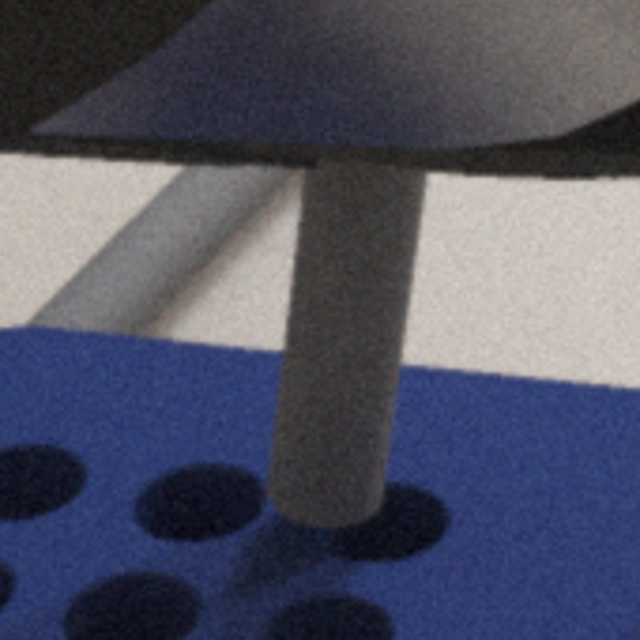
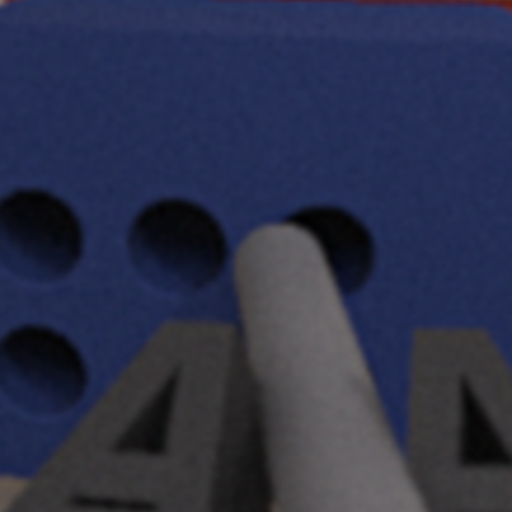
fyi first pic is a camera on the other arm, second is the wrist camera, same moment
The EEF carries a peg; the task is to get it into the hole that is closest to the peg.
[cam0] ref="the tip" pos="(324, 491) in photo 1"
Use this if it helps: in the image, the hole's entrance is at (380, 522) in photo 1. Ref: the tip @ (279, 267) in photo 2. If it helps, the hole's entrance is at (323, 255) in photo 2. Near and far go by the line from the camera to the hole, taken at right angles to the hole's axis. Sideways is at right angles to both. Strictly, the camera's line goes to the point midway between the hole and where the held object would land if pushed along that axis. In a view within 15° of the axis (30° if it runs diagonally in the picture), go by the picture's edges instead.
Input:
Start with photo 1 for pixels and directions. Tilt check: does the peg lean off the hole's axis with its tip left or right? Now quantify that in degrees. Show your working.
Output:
Tip at (324, 491)
20 mm back along its center line: (358, 230)
If it were straight, that would be at (301, 219)
The difference has a component of 56.3 px right
At about 16.63 px/mm, that's 56.3 / 16.63 = 3.4 mm
Its back end leans asin(3.4 / 20) = 10° that way, so its tip points left
Answer: left, 10°
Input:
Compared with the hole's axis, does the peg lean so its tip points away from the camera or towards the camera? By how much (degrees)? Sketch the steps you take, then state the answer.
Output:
If it were straight, the peg would be seen about 56° from end-on
It's seen about 52° from end-on
Its back end leans 56 - 52 = 4° towards the camera, so its tip points away from the camera
Answer: away, 4°
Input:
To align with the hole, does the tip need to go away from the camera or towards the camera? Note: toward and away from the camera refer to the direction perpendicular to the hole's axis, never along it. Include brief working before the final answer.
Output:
Photo 1: tip at (324, 491), hole at (380, 522)
Photo 2: tip at (279, 267), hole at (323, 255)
Let g be the gap along the axis, d the offset away from photo 1's camera, and s the offset to the right in photo 1
s ≈ -3.4 mm
In photo 1 it looks 2.2 mm out along the axis: 0.82 g + 0.57 d + 0.01 s = 2.2
In photo 2 it looks 2.1 mm out along the axis: 0.27 g - 0.77 d - 0.57 s = 2.1
Solving: g = 2.3 mm, d = 0.6 mm
Answer: towards
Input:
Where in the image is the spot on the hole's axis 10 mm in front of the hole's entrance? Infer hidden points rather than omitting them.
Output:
(370, 390)
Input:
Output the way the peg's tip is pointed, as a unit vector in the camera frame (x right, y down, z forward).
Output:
[-0.17, 0.83, 0.53]
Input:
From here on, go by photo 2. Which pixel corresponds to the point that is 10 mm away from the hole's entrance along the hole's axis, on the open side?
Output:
(312, 288)
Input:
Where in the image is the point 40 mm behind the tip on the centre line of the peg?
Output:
(332, 454)
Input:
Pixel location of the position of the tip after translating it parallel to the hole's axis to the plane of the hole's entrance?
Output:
(282, 260)
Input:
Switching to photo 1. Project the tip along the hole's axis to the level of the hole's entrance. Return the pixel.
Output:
(327, 521)
